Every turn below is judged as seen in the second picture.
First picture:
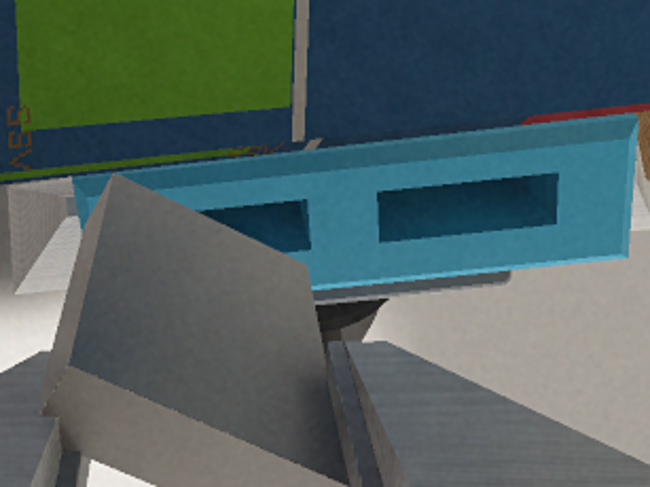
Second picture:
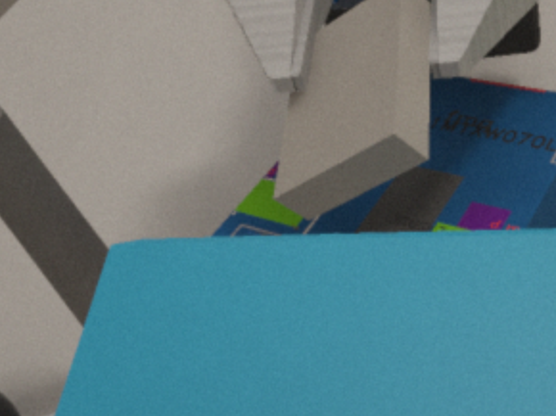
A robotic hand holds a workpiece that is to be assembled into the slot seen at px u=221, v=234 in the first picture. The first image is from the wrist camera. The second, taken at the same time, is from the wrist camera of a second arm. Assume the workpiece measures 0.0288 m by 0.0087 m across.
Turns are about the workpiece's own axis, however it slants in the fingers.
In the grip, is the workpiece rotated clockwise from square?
No
